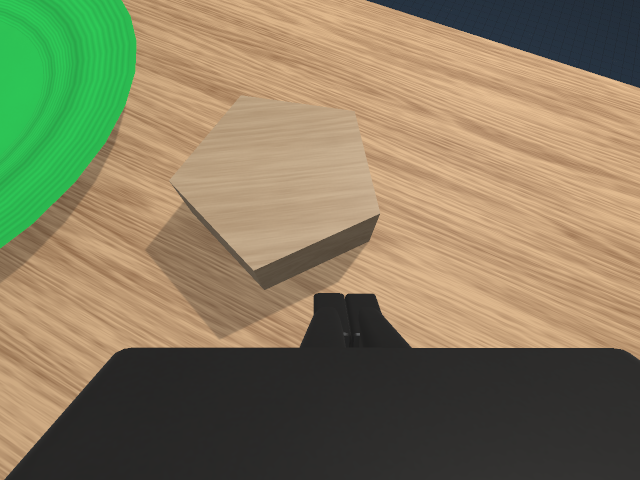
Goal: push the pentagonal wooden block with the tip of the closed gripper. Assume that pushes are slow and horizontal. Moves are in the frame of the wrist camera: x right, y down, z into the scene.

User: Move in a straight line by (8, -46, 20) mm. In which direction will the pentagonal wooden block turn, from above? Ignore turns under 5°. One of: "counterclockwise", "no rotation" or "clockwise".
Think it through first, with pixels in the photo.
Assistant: The push goes from (343, 318) to (360, 191).
In the photo, it goes mostly up.
The center of mass is at (283, 186). Projected to the push's height, it's at (281, 177).
The push's line passes right of the center of mass.
Pushing up, right of the center of mass, turns it counterclockwise.
Answer: counterclockwise
